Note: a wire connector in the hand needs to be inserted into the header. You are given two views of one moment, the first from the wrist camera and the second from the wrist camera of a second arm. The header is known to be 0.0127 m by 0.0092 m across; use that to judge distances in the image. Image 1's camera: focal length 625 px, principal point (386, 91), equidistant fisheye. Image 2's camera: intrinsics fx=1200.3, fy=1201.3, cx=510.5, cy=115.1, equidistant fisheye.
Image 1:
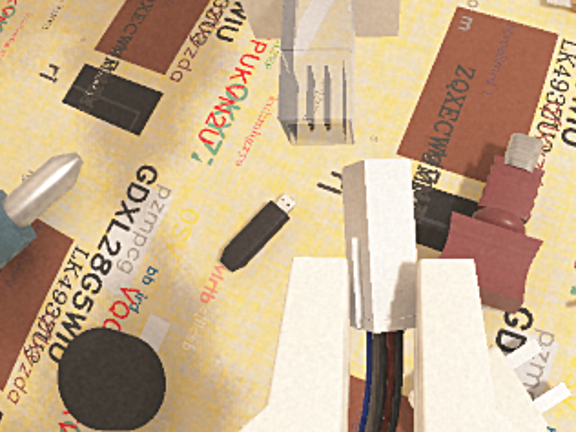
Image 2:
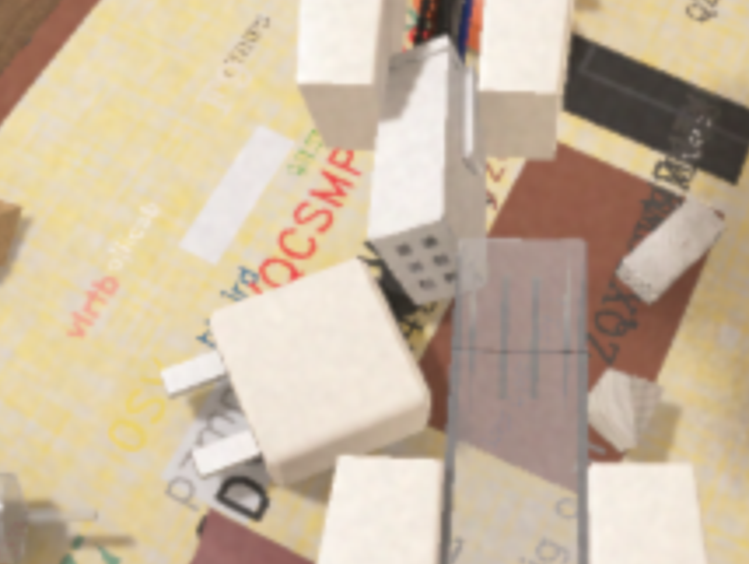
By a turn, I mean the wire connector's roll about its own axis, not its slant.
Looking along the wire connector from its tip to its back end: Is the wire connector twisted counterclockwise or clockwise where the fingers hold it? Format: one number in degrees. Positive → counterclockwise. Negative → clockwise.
23
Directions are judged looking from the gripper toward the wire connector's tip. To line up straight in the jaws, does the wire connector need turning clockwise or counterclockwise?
counterclockwise
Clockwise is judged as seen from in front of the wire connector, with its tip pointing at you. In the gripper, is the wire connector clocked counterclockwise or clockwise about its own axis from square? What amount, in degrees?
counterclockwise, 23°
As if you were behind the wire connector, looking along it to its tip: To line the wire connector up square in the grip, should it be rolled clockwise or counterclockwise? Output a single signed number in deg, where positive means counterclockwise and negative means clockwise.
23
